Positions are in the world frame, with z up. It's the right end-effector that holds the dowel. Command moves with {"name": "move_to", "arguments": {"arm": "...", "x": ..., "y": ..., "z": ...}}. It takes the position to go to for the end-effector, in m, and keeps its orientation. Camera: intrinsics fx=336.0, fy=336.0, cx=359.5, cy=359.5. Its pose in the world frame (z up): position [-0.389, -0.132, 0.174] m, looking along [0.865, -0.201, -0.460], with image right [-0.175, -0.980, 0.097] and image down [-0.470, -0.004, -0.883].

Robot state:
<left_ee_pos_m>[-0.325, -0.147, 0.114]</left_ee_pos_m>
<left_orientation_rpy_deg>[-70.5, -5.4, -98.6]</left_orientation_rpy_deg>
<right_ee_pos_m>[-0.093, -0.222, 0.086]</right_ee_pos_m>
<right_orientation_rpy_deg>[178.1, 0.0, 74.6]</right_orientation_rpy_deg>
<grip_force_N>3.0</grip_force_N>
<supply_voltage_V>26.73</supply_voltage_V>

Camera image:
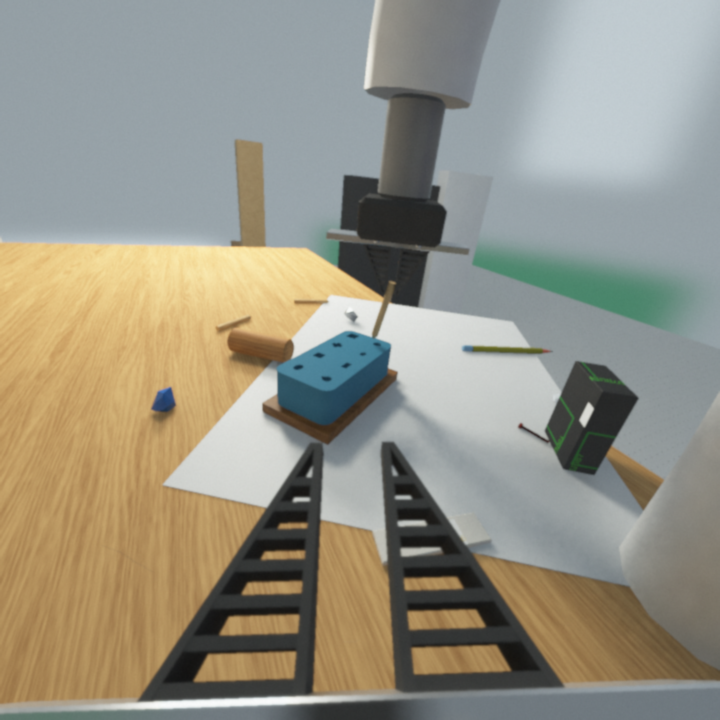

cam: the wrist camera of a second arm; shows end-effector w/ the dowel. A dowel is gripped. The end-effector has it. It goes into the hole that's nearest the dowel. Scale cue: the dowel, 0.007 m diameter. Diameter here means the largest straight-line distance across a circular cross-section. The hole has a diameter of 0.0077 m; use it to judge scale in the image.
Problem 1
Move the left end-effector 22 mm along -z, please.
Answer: {"name": "move_to", "arguments": {"arm": "left", "x": -0.325, "y": -0.147, "z": 0.092}}
